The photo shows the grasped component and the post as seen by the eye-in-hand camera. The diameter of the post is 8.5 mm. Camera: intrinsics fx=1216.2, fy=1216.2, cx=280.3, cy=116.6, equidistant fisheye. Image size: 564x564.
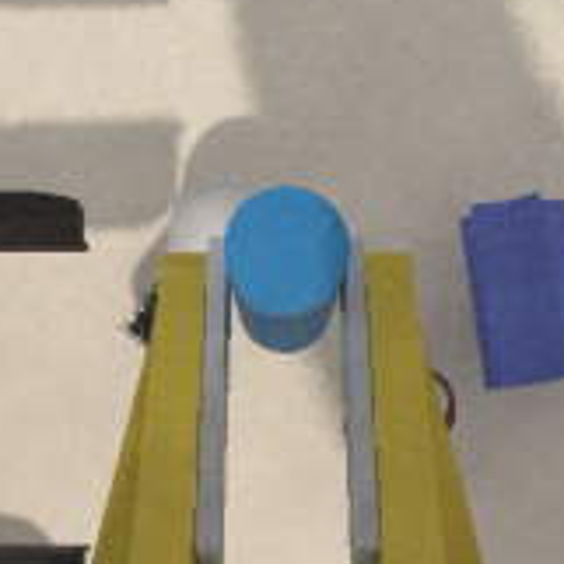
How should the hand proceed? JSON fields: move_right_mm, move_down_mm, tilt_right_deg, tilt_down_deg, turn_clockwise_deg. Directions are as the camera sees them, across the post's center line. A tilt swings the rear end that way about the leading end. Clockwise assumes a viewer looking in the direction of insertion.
{"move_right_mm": 19.9, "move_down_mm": 11.1, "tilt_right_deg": 0, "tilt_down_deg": 0, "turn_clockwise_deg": 0}
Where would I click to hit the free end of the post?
(429, 398)
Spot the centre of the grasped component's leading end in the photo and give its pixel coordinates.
(285, 307)
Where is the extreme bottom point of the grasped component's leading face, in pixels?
(285, 353)
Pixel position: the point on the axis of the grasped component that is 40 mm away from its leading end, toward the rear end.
(286, 248)
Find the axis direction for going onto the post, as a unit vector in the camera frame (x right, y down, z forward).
[0.00, 0.29, 0.96]
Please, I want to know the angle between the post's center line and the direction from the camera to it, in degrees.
7.9°
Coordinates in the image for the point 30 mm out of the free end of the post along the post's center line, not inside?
(461, 380)
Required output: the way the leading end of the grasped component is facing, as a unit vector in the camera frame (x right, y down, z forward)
[0.00, 0.29, 0.96]
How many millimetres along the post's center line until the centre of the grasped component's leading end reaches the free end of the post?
Hard to tell when looking along the axis: probably 6 to 24 mm. A side view would settle it.
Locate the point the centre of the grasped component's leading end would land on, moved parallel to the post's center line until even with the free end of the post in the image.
(284, 319)
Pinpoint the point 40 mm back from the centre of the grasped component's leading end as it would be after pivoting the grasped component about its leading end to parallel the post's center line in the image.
(286, 248)
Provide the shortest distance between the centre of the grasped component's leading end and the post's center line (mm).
22.8 mm
